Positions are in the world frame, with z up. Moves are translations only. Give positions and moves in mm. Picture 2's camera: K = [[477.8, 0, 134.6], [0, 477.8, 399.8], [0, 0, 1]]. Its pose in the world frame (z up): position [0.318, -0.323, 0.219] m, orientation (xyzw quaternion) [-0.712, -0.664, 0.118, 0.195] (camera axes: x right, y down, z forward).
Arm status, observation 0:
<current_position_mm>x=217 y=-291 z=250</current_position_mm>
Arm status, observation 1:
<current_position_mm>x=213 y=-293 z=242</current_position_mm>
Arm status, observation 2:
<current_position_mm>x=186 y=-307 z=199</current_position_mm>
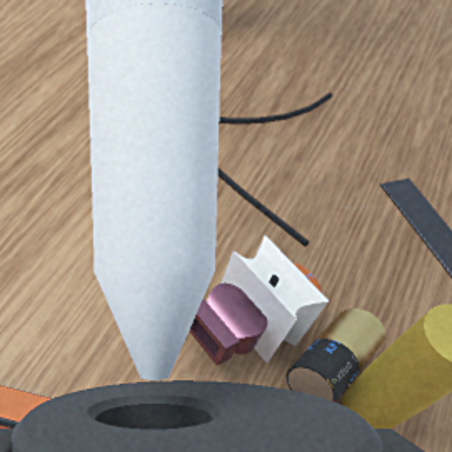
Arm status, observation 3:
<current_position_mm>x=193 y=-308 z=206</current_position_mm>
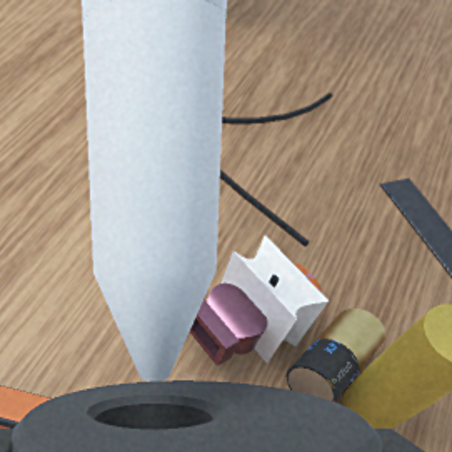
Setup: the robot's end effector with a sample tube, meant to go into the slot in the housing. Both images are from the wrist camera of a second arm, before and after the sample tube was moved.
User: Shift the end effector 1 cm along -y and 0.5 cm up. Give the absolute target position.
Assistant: x=193 y=-318 z=211
